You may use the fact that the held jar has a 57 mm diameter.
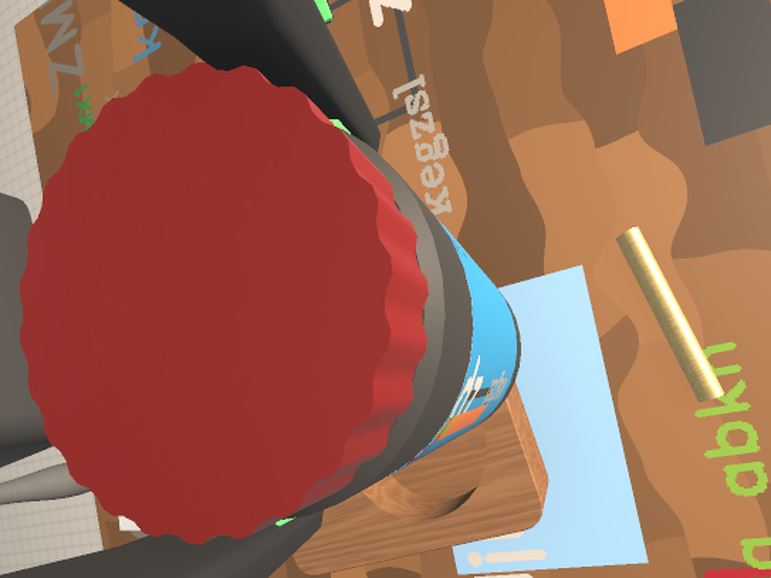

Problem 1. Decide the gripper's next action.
Move the held jar 32.3 mm toward the bottom of the picture and 23.4 mm away from the viewer. Then slide it straight in.
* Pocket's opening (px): (412, 446)
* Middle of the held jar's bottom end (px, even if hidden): (434, 351)
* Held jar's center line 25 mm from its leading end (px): (410, 347)
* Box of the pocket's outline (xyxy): [345, 372, 486, 520]
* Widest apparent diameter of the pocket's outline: 150 px
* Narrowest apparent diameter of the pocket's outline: 139 px
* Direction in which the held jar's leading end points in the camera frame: [0.35, -0.03, 0.94]
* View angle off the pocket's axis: 21 degrees
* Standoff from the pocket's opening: 24.9 mm
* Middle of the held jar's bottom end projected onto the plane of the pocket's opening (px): (451, 354)
